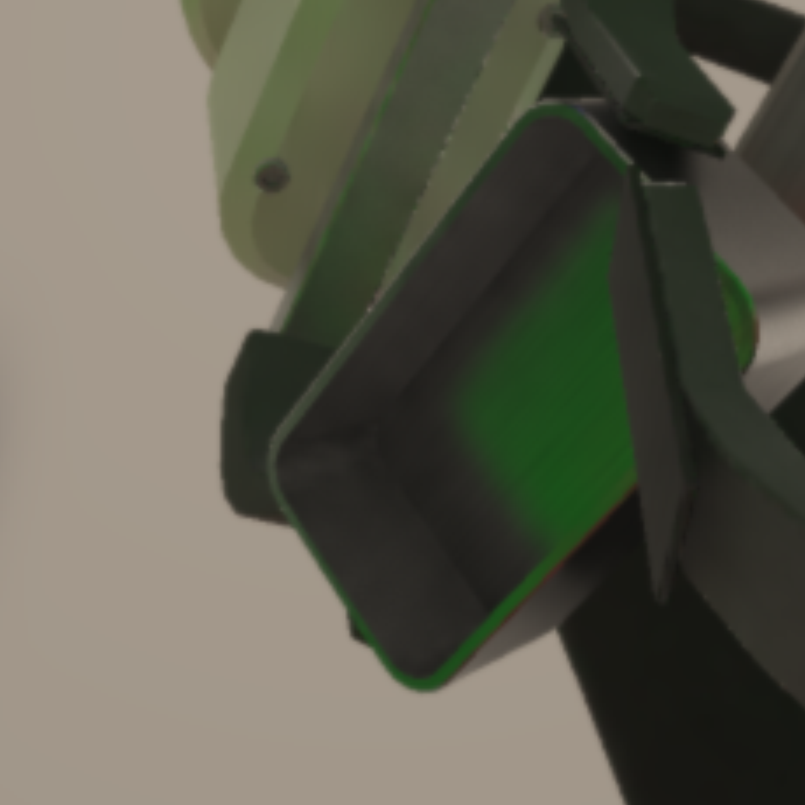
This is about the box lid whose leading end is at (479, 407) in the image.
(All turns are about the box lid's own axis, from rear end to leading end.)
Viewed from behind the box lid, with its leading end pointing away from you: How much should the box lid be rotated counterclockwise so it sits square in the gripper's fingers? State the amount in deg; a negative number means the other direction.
-12
